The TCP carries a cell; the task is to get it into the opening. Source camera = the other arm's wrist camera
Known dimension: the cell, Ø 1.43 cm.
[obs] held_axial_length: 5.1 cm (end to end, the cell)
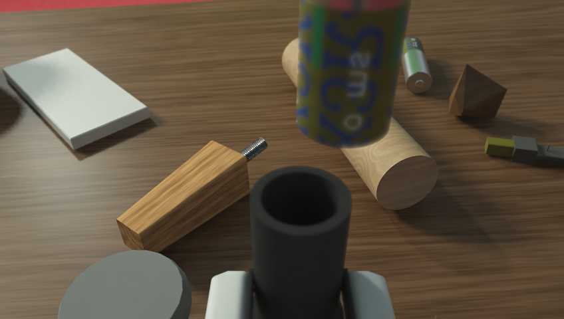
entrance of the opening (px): [300, 197]
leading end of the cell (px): [342, 123]
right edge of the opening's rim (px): [341, 200]
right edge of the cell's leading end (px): [388, 125]
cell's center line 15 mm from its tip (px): [351, 30]
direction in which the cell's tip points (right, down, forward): [0.00, 0.81, 0.59]
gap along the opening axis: 1.78 cm
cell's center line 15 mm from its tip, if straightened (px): [351, 30]
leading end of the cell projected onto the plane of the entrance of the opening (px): [334, 207]

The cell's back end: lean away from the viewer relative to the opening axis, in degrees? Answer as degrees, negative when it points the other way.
0

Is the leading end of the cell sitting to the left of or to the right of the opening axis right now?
right

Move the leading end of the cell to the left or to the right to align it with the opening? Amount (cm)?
left, 0.61 cm

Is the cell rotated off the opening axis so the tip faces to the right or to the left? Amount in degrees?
0 deg

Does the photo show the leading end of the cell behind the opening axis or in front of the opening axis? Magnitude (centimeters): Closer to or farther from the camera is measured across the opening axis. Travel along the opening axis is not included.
in front, 0.19 cm

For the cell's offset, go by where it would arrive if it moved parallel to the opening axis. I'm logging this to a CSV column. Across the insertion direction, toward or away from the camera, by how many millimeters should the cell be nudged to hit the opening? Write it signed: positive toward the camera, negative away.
-1.9
